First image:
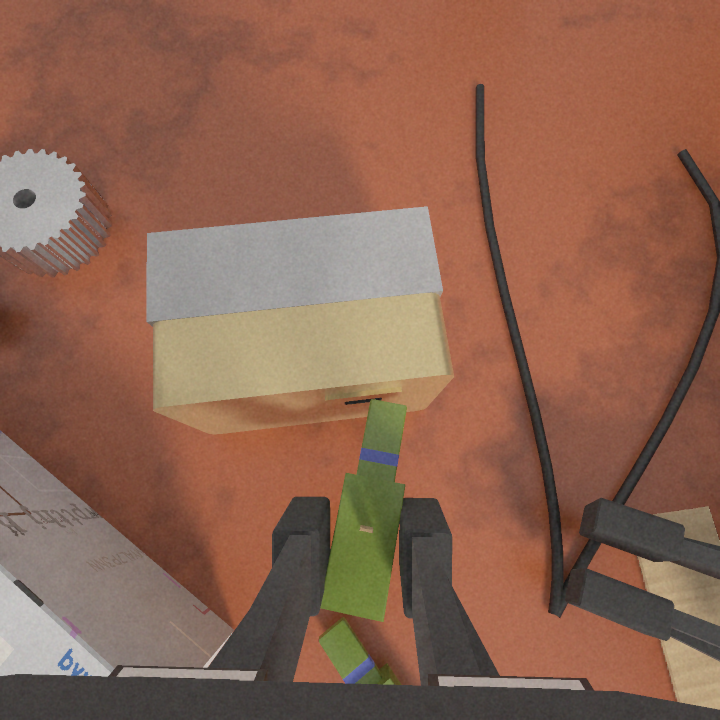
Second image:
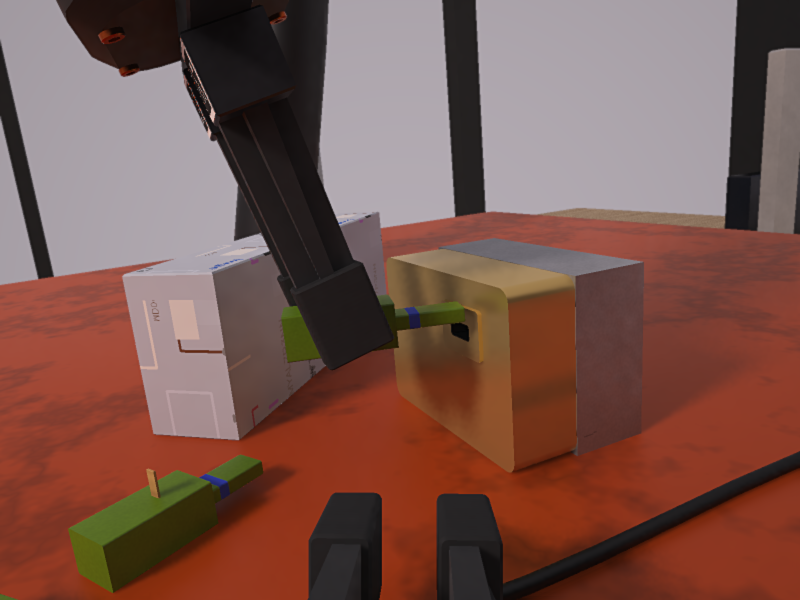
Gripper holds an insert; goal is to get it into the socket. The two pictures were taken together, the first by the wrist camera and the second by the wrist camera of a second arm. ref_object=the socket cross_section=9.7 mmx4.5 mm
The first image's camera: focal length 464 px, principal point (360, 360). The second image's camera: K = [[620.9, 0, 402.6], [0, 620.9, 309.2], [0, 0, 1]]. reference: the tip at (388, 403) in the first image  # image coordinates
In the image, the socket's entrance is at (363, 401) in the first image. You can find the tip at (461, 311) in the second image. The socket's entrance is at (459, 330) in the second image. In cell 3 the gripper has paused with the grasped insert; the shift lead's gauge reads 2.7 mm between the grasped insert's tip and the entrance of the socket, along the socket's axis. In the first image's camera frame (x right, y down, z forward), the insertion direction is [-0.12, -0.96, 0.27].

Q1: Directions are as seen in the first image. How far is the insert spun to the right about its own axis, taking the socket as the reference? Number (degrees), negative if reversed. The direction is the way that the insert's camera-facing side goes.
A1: -3

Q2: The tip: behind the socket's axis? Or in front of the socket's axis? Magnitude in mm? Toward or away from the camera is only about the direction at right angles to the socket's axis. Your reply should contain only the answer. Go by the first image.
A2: in front, 6.9 mm

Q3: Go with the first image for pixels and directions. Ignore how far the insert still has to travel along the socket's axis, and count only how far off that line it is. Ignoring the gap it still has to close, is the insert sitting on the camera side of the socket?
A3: Yes

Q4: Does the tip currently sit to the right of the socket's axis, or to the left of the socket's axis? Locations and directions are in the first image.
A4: right

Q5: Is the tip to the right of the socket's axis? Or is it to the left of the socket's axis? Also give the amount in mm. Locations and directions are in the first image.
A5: right, 6.5 mm

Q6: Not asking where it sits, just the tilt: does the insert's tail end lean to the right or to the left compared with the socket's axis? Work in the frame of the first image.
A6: left

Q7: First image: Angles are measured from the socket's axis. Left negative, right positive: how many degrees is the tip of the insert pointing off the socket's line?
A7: 18°

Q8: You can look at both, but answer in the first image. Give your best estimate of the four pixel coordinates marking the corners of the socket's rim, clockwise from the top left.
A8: (345, 401), (381, 397), (380, 400), (345, 404)

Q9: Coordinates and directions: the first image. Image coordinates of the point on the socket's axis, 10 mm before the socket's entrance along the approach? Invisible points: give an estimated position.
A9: (367, 438)

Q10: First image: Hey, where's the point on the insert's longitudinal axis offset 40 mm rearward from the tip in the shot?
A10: (358, 572)

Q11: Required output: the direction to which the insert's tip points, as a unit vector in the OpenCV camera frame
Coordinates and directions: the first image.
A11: [0.19, -0.95, 0.26]

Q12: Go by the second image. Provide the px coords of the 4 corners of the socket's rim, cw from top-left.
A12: (450, 319), (468, 326), (469, 341), (451, 334)

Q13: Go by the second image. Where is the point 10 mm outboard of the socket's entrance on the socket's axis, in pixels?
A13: (429, 337)

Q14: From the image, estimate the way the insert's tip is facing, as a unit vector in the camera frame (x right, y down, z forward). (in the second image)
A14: [0.98, -0.13, 0.12]

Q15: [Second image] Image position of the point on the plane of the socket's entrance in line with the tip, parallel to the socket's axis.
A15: (469, 309)

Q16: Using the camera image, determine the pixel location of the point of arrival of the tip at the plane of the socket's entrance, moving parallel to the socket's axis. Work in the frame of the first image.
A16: (387, 393)
